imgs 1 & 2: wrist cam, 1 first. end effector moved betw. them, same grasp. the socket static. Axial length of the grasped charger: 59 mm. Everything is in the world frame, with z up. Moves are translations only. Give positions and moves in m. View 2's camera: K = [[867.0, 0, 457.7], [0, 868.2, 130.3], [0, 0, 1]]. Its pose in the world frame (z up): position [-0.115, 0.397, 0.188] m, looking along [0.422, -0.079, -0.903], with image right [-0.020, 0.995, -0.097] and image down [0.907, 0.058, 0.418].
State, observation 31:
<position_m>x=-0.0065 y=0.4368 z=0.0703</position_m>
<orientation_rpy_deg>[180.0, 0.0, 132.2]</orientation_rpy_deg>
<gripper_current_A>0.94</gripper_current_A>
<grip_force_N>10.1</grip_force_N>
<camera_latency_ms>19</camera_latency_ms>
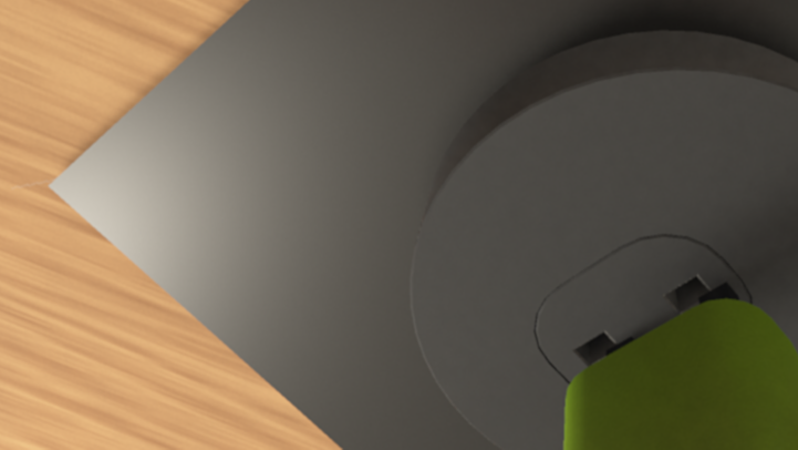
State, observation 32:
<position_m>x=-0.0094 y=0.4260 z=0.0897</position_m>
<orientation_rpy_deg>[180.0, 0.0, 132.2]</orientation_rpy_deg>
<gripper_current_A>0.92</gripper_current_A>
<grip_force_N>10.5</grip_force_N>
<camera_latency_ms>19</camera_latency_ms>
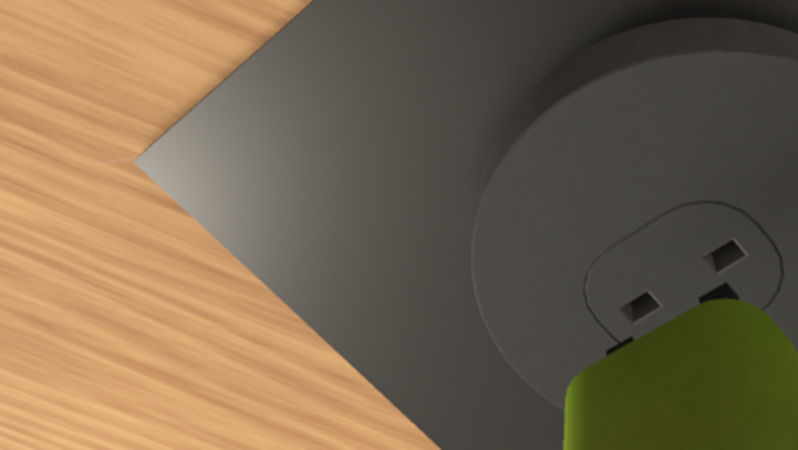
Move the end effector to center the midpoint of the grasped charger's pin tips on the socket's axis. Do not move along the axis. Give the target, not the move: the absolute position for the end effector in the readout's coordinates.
x=-0.0054 y=0.4315 z=0.0897
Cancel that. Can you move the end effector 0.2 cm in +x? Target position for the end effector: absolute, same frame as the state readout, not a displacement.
x=-0.0074 y=0.4260 z=0.0897
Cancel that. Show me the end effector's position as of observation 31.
x=-0.0065 y=0.4368 z=0.0703
